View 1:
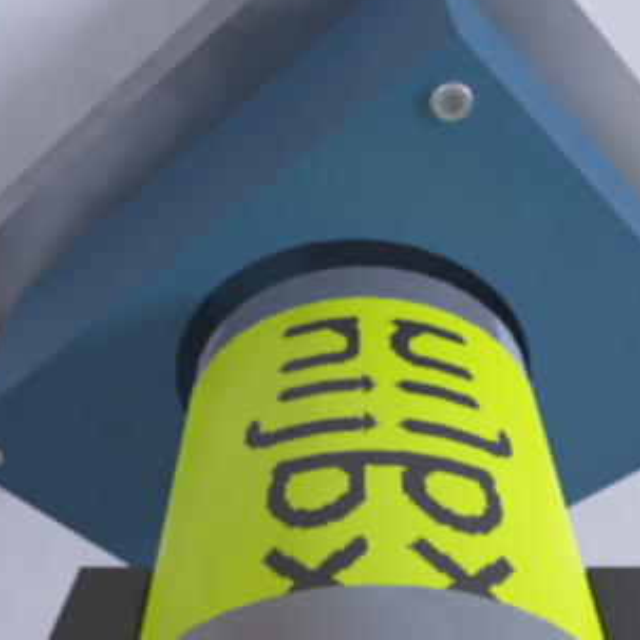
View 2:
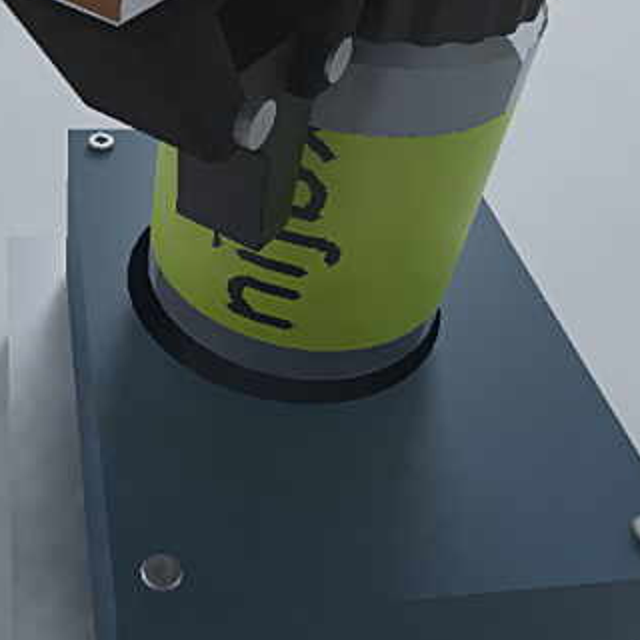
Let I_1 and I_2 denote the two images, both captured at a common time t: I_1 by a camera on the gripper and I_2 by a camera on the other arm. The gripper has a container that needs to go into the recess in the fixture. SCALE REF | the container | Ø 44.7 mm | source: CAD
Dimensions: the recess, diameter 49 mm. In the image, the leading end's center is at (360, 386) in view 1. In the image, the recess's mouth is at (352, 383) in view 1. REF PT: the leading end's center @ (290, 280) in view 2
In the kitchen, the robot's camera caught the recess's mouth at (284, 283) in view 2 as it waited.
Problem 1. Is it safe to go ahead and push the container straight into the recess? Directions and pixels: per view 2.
Yes. It's lined up and straight, so push it straight in.
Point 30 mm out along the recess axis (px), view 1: (358, 600)
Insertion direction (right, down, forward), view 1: [0.00, -0.46, 0.89]
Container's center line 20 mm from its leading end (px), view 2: (314, 176)
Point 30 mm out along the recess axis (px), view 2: (321, 119)
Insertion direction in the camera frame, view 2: [-0.10, 0.74, 0.67]
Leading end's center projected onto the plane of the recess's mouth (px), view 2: (290, 281)
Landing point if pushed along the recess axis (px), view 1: (359, 386)
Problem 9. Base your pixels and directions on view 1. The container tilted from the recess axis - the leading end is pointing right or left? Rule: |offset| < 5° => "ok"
ok
